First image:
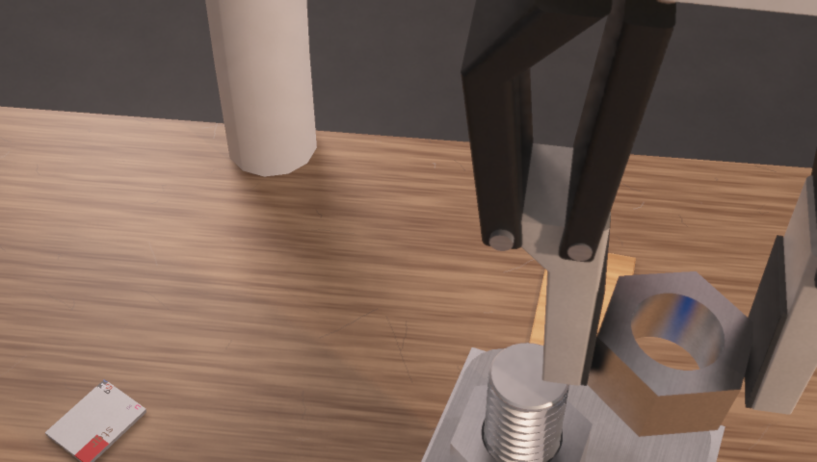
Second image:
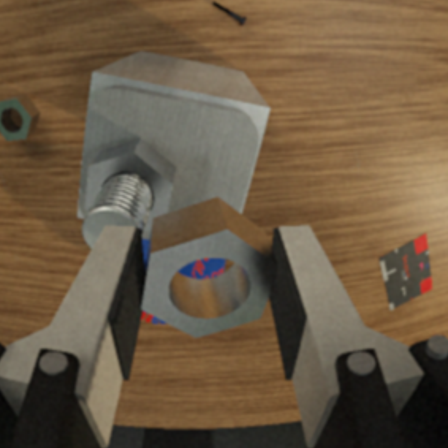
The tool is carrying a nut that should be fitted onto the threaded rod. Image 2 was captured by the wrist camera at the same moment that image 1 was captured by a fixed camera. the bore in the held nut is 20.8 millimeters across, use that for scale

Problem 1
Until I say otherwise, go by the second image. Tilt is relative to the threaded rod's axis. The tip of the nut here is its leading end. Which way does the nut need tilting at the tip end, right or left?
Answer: Right
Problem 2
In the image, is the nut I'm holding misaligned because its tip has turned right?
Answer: No
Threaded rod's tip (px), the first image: (529, 374)
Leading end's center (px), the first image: (658, 373)
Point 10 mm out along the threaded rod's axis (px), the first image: (532, 349)
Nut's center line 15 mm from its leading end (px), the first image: (675, 336)
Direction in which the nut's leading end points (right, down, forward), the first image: [-0.10, 0.64, 0.76]
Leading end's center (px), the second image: (203, 251)
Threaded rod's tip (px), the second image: (110, 235)
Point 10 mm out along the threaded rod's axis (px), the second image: (102, 253)
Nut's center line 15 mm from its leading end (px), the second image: (209, 285)
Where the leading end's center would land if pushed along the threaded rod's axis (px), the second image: (203, 238)
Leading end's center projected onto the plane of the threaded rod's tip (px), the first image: (653, 391)
